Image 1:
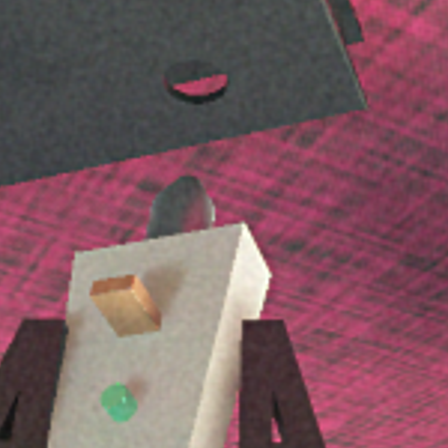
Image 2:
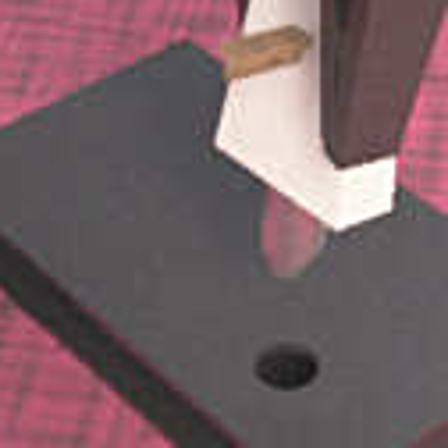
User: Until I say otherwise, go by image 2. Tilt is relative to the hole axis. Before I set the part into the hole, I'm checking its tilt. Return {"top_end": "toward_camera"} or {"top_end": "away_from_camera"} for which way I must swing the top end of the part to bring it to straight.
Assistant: {"top_end": "toward_camera"}

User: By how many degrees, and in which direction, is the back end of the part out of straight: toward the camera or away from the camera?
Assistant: 8°, away from the camera

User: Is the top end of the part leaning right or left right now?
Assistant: Right

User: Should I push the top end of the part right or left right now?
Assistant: Left
